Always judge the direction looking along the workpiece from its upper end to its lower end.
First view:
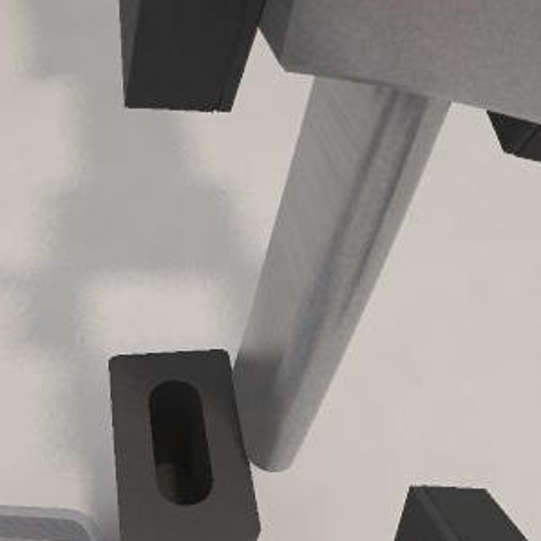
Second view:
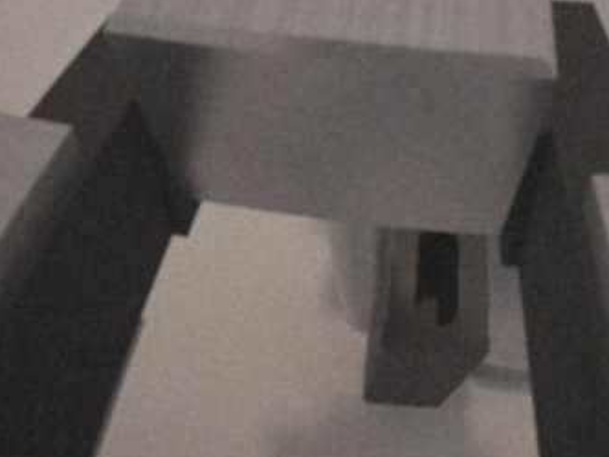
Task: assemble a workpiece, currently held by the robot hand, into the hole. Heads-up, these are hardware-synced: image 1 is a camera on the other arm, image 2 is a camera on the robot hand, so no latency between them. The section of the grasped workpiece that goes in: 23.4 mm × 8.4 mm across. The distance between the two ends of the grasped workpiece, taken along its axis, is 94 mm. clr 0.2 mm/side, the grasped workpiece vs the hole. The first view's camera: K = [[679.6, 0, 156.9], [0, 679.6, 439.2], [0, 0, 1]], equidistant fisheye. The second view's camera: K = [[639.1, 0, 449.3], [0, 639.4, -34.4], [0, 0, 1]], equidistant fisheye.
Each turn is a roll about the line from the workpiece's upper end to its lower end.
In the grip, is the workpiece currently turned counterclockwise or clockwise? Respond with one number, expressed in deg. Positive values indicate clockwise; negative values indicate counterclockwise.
+2

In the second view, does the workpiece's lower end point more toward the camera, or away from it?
Away
